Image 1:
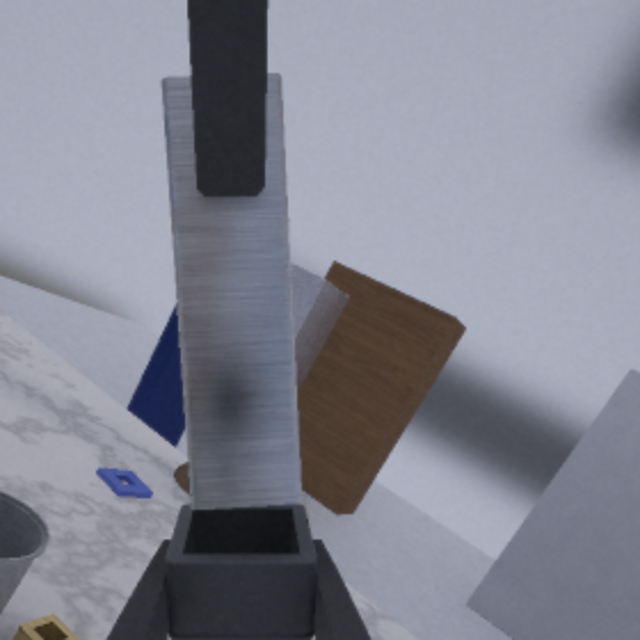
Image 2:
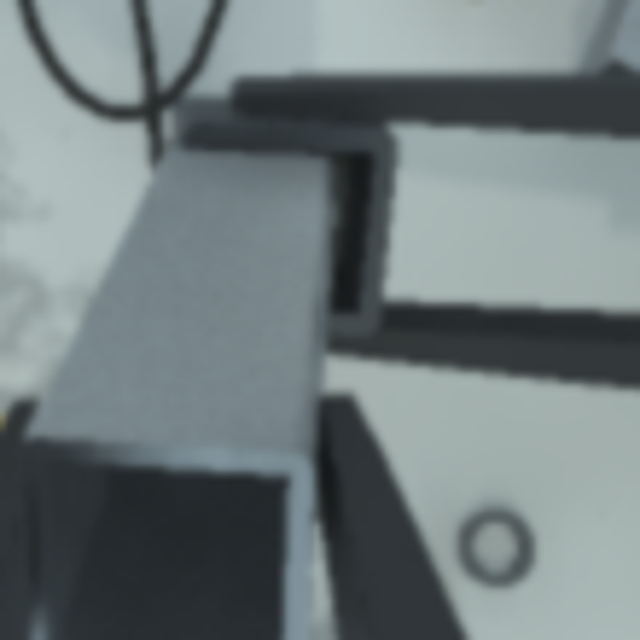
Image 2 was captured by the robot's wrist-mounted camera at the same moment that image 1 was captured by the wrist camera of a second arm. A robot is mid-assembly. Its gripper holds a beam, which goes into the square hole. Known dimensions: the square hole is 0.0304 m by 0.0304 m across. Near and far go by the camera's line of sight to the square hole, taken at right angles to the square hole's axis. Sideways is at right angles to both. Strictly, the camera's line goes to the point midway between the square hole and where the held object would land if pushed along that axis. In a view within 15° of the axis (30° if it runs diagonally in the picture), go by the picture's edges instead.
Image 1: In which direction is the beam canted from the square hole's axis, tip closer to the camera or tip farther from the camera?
Closer
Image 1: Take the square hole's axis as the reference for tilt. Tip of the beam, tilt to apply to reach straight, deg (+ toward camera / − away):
-11.3°
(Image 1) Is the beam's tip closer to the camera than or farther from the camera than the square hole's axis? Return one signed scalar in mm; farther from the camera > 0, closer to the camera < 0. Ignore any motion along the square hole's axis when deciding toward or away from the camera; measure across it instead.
7.8
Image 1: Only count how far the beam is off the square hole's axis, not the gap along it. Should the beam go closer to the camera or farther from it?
Closer
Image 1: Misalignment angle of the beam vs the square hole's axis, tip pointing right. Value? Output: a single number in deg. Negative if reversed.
3.1
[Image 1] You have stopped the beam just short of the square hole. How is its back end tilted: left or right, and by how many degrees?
Left, 3.1°
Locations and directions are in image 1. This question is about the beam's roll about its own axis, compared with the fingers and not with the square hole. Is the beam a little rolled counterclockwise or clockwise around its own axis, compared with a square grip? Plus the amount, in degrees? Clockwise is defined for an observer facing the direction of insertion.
1.6° clockwise
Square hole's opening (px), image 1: (242, 529)
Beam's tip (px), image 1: (245, 496)
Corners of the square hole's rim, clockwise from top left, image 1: (193, 508), (292, 508), (300, 554), (182, 554)
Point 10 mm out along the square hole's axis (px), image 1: (242, 496)
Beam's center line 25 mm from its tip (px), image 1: (240, 411)
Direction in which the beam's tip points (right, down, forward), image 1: [0.06, 0.99, 0.12]
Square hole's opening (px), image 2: (284, 231)
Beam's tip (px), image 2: (245, 236)
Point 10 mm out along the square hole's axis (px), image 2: (292, 248)
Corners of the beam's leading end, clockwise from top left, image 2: (160, 148), (336, 156), (328, 321), (158, 312)
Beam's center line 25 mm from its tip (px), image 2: (233, 288)
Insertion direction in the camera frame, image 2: [-0.11, -0.24, 0.96]
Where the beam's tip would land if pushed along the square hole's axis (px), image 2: (241, 225)
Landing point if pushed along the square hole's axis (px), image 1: (245, 517)
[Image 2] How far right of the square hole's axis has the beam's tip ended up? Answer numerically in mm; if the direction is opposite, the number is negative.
-6.4
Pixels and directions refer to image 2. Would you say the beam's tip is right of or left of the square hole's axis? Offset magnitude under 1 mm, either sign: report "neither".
Left
